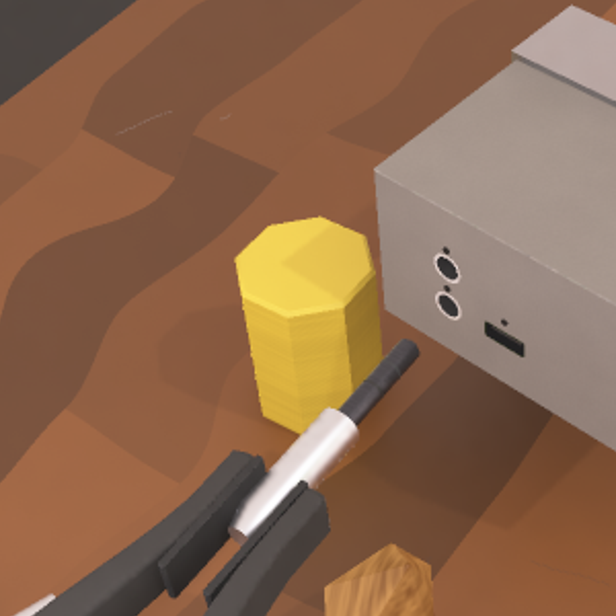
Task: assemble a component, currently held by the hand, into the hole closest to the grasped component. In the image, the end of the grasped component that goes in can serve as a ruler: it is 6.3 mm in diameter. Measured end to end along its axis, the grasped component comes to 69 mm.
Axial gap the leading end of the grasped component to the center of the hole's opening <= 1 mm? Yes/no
No
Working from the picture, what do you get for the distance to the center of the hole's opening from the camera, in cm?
40.1 cm
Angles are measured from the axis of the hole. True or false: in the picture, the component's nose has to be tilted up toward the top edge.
False
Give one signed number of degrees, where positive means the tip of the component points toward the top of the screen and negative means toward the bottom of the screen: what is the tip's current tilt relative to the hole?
7
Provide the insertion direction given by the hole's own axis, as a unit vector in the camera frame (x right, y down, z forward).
[0.68, -0.59, 0.44]
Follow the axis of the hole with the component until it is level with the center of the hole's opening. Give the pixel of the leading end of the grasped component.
(457, 306)
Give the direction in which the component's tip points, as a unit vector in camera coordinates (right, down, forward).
[0.59, -0.67, 0.46]
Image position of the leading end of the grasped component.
(411, 346)
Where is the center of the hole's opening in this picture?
(448, 305)
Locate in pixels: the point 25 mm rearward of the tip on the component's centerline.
(353, 411)
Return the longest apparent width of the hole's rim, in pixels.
27
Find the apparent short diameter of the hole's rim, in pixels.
14
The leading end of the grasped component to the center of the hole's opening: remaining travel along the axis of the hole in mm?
17.8 mm
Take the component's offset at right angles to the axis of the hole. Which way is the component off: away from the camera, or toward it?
toward
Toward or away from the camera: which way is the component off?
Toward the camera
